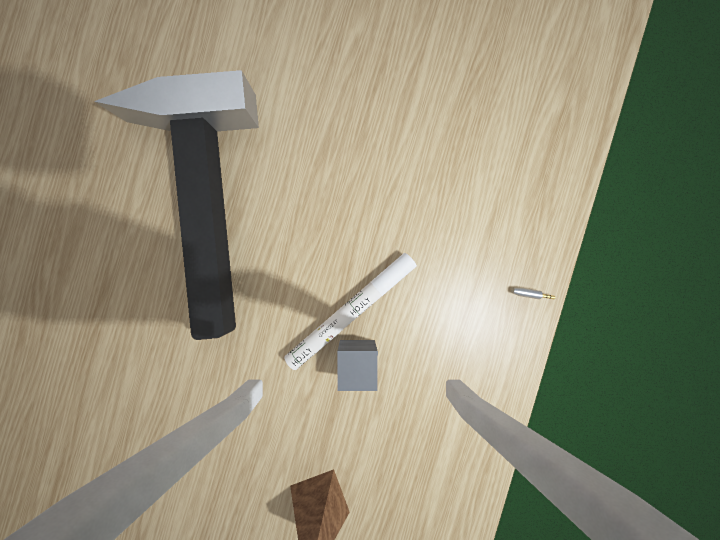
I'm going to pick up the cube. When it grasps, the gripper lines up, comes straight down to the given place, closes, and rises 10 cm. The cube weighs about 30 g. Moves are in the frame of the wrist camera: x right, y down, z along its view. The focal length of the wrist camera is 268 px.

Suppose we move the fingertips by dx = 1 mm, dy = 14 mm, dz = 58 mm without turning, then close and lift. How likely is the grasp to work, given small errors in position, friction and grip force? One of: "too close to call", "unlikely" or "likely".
unlikely

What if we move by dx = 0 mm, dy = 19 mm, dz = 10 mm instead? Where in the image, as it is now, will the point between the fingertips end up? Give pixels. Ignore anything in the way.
[355, 413]

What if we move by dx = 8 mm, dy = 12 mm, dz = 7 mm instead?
[369, 404]

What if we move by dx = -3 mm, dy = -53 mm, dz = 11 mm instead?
[350, 290]
